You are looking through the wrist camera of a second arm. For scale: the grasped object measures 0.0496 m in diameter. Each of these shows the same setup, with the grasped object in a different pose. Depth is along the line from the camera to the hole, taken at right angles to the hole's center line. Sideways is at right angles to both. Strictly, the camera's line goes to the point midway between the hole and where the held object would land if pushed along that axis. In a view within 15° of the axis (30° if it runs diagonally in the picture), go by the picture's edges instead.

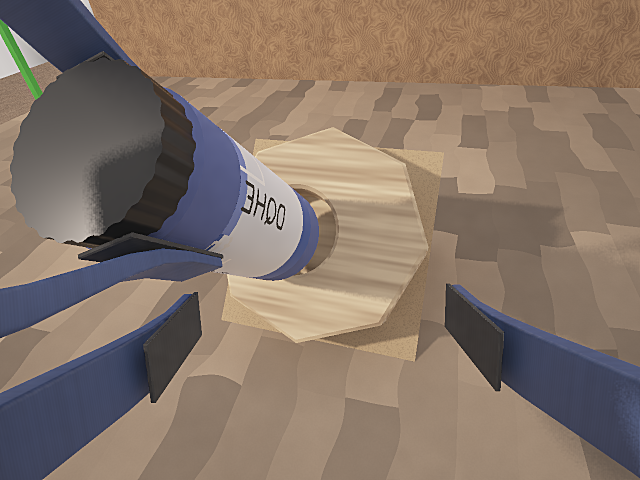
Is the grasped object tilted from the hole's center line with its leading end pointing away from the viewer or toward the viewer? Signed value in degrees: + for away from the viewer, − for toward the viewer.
-3.1

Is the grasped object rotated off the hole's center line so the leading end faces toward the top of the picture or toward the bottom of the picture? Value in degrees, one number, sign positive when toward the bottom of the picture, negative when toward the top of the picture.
0.7

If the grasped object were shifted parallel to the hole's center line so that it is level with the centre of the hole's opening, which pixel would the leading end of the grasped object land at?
(284, 238)

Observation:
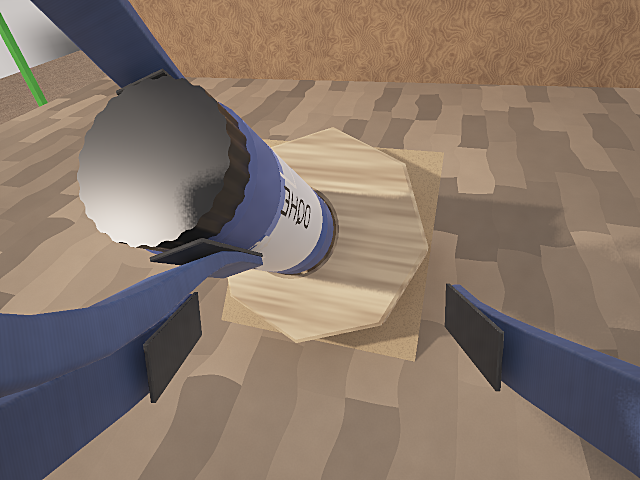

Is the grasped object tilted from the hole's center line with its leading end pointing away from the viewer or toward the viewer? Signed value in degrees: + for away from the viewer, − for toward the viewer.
0.0

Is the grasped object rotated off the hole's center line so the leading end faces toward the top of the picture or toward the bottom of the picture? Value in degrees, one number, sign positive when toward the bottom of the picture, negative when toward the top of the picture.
0.0

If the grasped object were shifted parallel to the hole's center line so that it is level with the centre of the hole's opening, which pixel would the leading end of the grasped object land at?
(291, 230)

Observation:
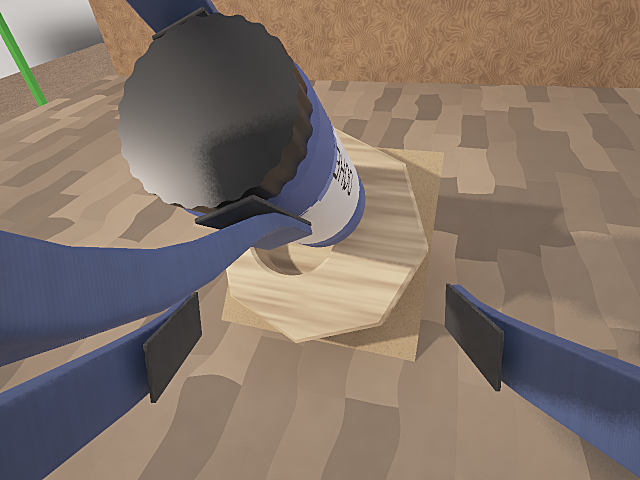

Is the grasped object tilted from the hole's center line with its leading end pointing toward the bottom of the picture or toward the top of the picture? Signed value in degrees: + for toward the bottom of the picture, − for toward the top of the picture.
-2.9

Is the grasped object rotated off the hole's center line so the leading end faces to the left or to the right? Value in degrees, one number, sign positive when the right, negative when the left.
-0.8

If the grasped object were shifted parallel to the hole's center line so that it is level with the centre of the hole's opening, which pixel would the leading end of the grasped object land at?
(323, 205)

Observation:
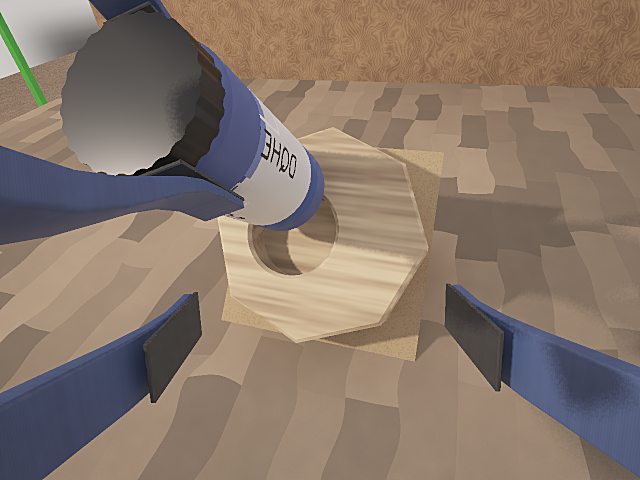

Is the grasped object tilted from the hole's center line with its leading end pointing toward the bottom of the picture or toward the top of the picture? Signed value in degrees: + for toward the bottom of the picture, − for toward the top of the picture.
-2.3

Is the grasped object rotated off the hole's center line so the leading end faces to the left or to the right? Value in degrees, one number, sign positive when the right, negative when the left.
1.7

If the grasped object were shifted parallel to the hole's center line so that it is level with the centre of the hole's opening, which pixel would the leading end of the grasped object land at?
(284, 189)

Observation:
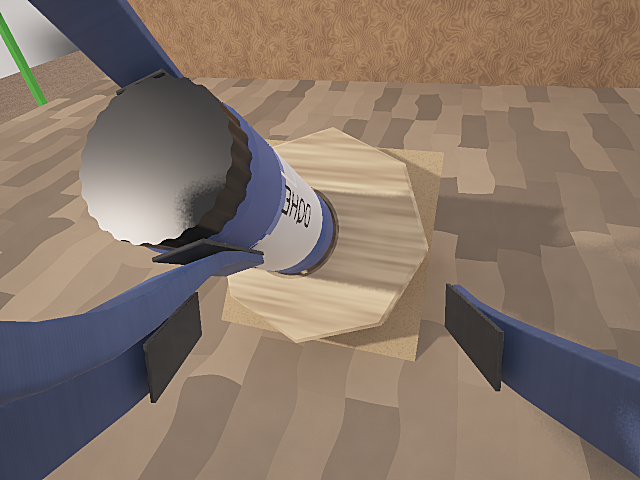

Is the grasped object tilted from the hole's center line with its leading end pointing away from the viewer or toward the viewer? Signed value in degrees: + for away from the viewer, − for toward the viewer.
0.2

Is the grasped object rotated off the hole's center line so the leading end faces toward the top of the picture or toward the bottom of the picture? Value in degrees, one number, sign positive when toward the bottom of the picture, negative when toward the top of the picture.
0.2

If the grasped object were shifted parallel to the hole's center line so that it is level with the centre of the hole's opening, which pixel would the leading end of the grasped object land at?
(291, 229)

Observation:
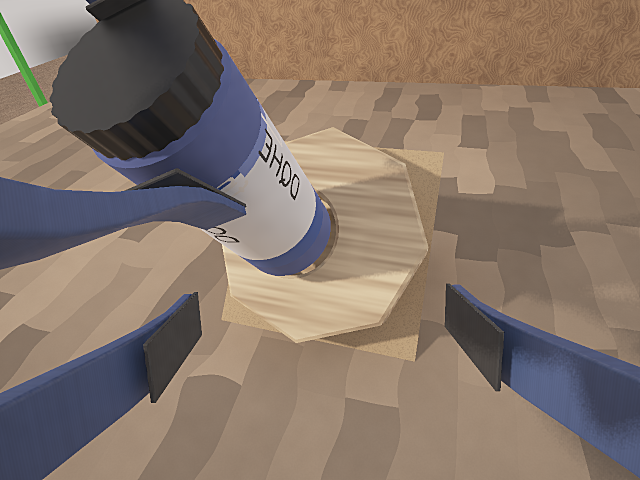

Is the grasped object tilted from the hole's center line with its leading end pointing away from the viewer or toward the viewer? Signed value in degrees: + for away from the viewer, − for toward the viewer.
-9.8

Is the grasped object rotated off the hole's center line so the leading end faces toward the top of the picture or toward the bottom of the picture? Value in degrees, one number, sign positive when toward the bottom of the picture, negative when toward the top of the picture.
11.1

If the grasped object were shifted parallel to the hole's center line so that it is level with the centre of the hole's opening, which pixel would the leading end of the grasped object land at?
(293, 235)

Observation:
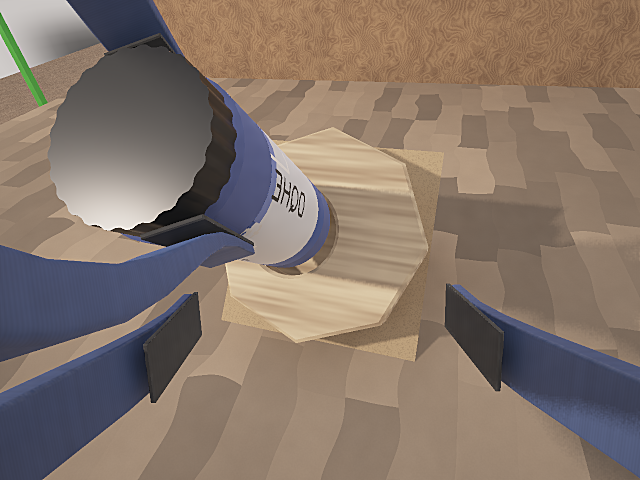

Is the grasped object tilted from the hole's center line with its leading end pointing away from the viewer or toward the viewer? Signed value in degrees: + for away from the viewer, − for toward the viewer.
0.0

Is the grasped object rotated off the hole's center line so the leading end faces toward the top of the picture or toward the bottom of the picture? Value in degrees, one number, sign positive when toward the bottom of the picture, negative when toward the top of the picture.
0.0

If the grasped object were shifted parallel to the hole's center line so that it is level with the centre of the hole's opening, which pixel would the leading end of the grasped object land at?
(292, 225)

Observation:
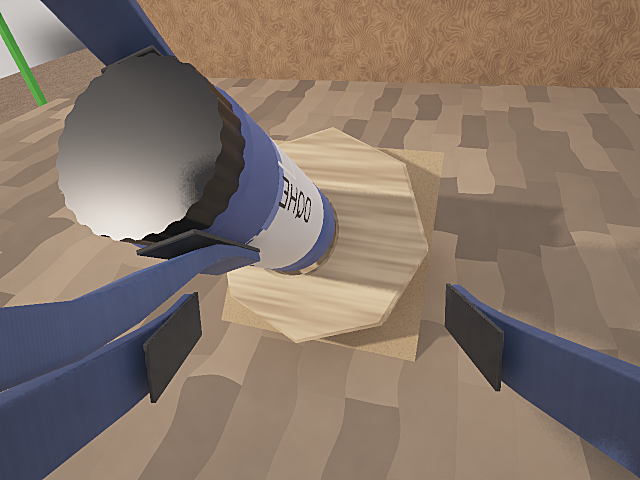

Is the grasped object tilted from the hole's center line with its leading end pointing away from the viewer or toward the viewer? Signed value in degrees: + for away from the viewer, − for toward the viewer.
0.0

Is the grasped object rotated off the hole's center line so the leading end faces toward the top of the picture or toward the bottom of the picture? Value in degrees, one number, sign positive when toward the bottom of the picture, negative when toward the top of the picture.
-0.2

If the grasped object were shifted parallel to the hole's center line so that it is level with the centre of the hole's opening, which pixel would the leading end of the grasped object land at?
(296, 228)
